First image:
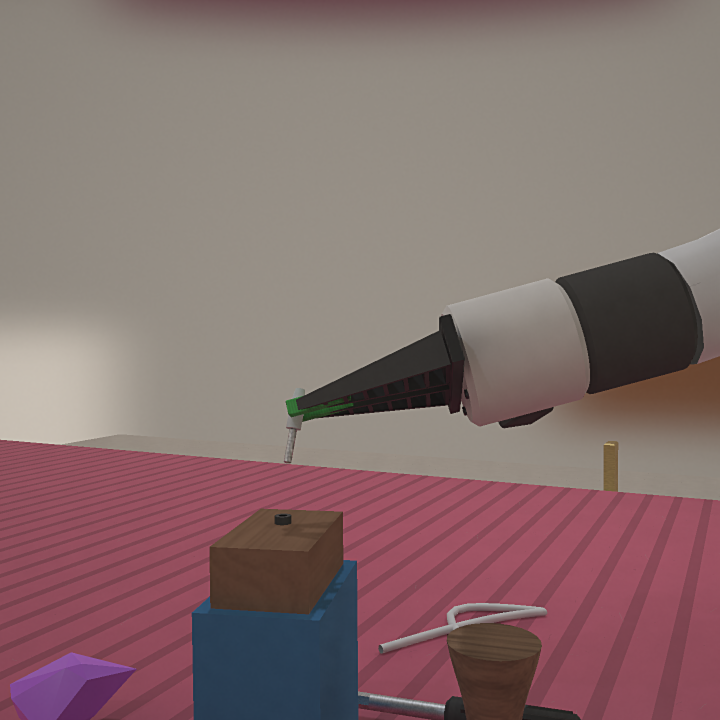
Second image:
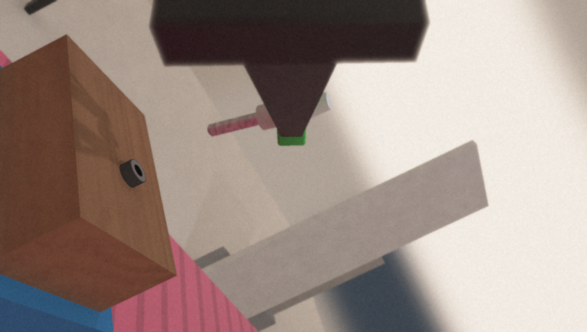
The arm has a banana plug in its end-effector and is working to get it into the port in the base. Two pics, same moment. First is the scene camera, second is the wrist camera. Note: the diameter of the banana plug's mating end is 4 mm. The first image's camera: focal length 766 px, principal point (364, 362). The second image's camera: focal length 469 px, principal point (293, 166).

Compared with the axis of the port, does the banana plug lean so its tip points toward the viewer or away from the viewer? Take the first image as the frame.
toward
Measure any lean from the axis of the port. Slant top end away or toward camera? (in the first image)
toward
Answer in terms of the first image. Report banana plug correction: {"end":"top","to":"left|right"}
{"end":"top","to":"left"}
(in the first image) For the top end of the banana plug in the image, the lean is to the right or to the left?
right
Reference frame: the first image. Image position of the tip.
(287, 463)
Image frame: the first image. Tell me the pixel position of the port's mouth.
(282, 515)
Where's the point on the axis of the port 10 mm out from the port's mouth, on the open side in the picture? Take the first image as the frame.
(282, 496)
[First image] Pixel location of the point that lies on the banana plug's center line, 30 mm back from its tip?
(297, 406)
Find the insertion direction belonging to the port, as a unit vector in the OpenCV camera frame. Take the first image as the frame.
[0.01, 1.00, 0.04]
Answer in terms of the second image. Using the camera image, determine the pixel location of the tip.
(209, 130)
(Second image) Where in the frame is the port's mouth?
(138, 170)
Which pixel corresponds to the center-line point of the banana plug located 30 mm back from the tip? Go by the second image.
(298, 108)
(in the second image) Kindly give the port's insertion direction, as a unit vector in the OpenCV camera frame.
[-0.90, 0.44, 0.07]
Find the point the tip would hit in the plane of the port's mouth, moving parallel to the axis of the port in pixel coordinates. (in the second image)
(134, 168)
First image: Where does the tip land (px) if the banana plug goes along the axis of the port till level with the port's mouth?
(287, 515)
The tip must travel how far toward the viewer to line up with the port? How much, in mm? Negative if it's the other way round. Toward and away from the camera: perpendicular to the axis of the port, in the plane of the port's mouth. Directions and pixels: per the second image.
-2.2
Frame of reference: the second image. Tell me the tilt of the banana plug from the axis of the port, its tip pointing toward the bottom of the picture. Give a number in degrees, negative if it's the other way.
-11
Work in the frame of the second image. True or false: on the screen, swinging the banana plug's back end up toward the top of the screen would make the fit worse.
False
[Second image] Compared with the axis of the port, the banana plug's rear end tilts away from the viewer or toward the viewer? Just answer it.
toward
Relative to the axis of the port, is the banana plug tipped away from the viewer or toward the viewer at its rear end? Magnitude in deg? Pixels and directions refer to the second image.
toward, 18°
